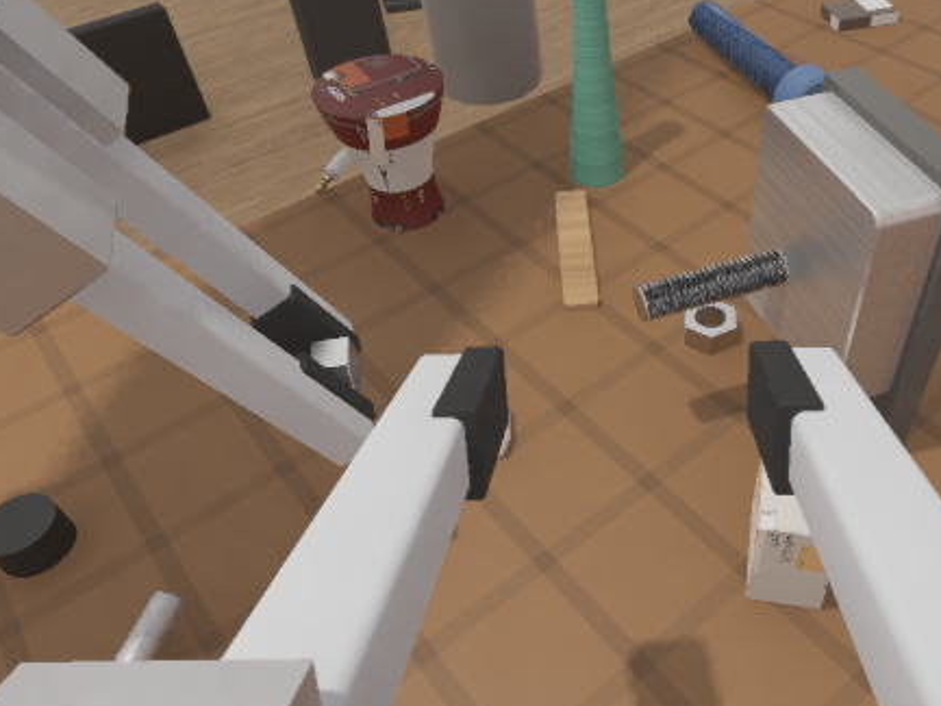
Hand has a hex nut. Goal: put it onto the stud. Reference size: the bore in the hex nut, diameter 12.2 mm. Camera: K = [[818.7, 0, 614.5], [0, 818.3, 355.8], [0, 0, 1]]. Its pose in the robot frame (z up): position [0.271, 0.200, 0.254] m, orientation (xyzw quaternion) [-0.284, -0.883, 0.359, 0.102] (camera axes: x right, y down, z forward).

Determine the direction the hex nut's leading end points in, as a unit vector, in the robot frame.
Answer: [-0.92, 0.39, -0.01]
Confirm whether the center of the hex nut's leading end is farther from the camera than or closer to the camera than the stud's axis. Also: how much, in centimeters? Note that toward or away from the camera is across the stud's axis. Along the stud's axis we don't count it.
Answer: Can't tell exactly from this view: probably between 0.10 cm closer and 1.00 cm farther. I'd look again from closer, or from another side.
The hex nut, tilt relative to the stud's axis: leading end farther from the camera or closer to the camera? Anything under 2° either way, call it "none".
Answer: closer
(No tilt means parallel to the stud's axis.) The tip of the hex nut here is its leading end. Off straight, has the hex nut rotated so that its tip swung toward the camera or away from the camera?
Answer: Toward the camera
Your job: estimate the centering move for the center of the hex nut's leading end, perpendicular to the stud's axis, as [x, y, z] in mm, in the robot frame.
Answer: [1.6, 6.1, 3.7]
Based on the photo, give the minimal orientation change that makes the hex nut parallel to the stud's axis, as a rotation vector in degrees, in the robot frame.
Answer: [0, 1, 8]
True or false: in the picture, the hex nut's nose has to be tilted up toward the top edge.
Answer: True
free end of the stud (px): (639, 304)
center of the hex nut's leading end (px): (356, 373)
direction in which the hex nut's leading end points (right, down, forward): [0.98, -0.16, 0.14]
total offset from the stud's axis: 0.73 cm
